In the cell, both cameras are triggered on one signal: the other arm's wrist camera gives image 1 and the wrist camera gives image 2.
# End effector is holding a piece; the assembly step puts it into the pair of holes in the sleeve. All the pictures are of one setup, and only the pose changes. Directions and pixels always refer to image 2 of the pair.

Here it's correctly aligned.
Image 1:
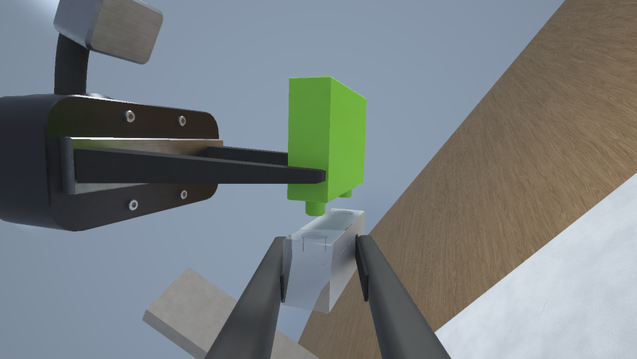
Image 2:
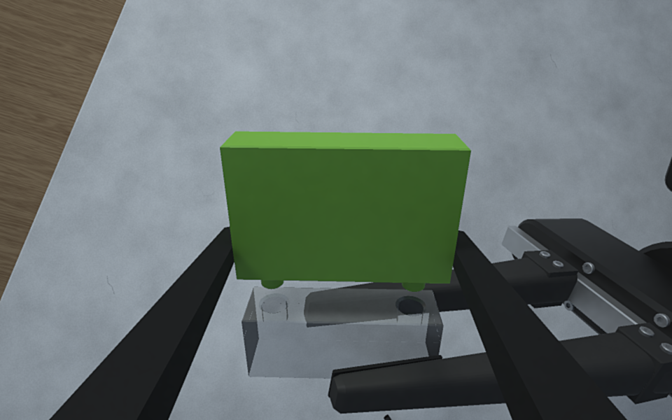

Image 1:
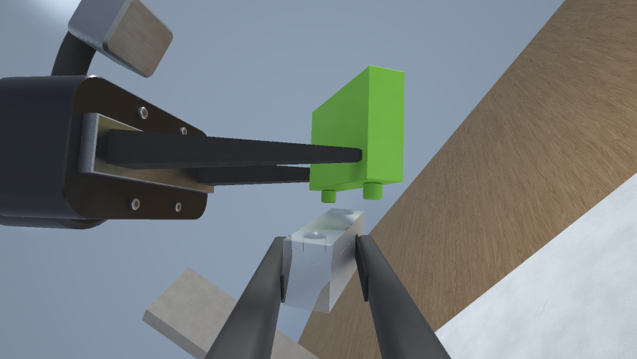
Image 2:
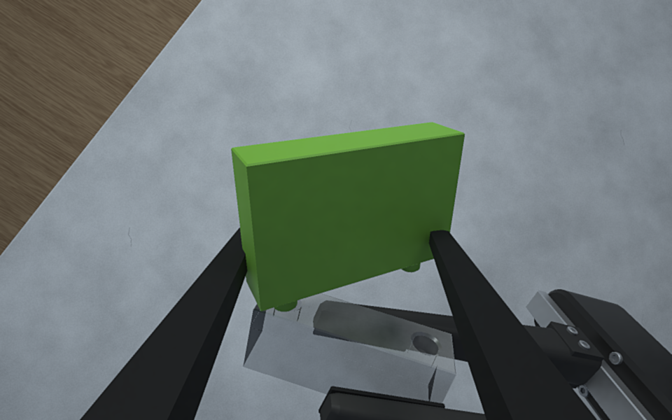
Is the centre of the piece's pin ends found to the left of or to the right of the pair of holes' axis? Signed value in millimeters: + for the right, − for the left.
-5
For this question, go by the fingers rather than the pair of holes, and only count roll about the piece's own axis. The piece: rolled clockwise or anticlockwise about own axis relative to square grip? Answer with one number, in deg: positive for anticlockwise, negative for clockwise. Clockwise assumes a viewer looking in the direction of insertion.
28
